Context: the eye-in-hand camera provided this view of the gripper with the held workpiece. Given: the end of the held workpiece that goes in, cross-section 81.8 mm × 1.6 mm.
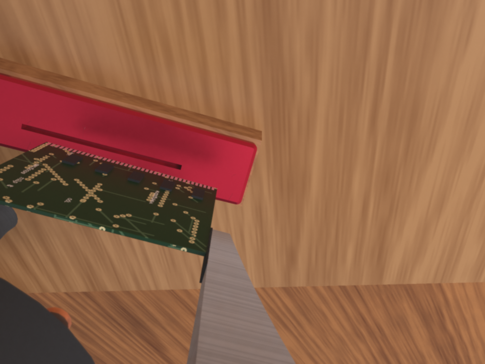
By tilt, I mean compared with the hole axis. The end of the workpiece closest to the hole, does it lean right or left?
It leans right.
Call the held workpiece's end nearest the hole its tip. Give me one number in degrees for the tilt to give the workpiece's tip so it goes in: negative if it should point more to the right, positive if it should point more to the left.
+4°
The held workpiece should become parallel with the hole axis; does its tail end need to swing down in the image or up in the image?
up
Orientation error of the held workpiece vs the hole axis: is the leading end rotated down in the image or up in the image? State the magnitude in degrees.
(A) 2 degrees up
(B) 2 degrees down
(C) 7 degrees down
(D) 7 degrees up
A
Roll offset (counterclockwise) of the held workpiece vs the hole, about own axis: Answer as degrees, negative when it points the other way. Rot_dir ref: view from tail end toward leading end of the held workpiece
0
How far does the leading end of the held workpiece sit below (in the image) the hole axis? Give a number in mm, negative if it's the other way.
4.8
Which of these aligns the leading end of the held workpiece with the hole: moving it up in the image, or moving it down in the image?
up
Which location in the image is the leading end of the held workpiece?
(133, 167)
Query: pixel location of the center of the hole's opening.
(103, 147)
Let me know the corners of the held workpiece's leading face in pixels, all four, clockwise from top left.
(50, 142), (213, 187), (212, 190), (50, 146)
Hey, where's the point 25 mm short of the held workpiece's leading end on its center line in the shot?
(118, 183)
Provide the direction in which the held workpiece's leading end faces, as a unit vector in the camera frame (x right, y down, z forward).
[-0.01, -0.31, 0.95]
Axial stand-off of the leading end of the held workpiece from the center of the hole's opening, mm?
25.1 mm
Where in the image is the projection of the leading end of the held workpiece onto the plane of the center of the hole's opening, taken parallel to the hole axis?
(141, 155)
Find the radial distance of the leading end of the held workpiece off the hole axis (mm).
19.8 mm
